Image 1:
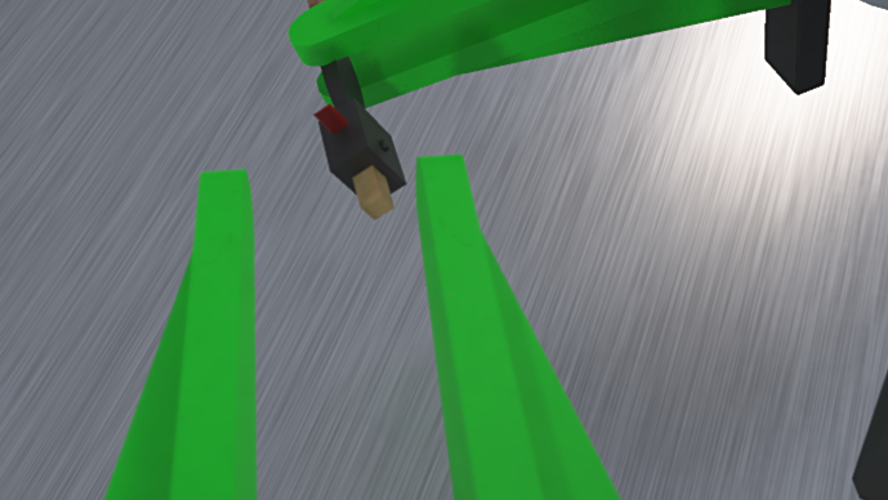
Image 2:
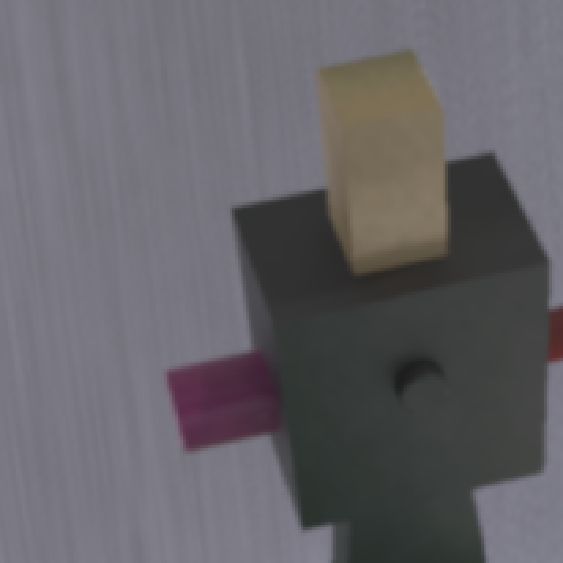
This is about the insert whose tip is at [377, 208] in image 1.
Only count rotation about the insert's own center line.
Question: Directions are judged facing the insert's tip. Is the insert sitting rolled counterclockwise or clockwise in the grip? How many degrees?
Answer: 13° counterclockwise
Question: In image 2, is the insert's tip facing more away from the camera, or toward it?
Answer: Toward
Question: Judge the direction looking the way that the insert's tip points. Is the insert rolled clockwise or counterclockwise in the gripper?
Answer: Clockwise
